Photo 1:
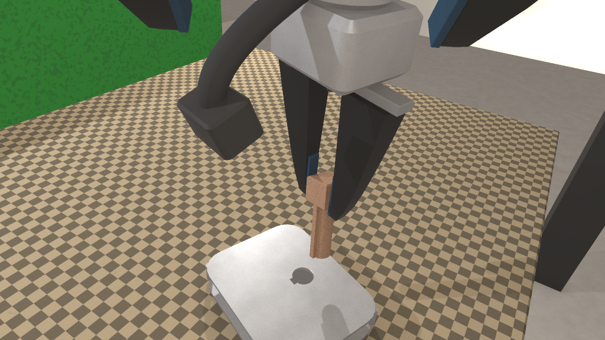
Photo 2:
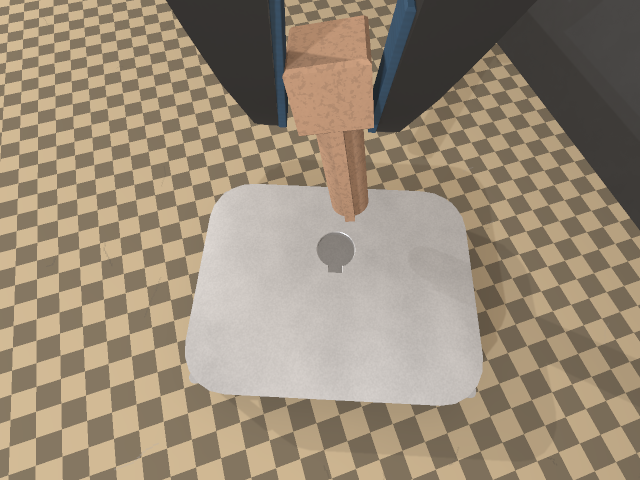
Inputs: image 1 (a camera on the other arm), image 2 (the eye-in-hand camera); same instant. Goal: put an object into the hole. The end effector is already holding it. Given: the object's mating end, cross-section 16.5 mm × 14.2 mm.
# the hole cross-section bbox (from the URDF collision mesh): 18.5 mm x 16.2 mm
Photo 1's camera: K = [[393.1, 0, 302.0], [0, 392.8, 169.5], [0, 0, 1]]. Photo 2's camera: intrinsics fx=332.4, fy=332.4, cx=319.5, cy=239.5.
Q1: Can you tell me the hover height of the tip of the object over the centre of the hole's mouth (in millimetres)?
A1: 21.0 mm
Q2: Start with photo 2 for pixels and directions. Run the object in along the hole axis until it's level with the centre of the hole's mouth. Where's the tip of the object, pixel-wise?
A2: [345, 224]
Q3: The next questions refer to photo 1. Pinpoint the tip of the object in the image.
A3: [320, 253]
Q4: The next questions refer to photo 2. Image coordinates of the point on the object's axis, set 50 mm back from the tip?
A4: [332, 85]
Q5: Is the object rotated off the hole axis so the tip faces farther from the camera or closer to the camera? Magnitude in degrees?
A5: Closer, 6°
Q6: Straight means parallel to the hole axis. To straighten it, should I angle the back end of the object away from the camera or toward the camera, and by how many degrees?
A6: Toward the camera, 6 degrees
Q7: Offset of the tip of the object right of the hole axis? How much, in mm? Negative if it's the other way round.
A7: 2.4
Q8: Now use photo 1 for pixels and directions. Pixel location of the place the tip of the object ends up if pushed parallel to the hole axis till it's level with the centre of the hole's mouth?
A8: [318, 272]
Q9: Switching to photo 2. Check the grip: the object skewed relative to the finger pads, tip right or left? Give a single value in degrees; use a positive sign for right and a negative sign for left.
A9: 13
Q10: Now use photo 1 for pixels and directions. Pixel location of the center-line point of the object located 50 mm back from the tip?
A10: [326, 192]
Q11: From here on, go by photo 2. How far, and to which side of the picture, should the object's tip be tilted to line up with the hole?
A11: 11° to the left
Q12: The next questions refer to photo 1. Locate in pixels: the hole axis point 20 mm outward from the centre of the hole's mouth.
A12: [304, 257]
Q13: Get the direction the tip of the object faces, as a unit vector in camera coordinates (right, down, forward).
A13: [-0.06, 0.93, 0.37]
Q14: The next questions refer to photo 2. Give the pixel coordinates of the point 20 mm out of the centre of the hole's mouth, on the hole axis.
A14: [338, 229]
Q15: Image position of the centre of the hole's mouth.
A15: [336, 249]
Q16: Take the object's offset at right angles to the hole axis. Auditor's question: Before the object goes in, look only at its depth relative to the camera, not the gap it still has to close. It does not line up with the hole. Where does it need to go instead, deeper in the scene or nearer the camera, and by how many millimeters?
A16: Nearer the camera, 12.2 mm
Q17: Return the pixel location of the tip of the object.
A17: [349, 201]
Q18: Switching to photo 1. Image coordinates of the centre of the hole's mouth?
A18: [303, 275]
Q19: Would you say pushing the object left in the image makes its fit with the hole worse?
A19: No
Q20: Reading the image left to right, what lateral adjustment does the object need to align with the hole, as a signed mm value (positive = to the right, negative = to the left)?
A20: -11.3 mm
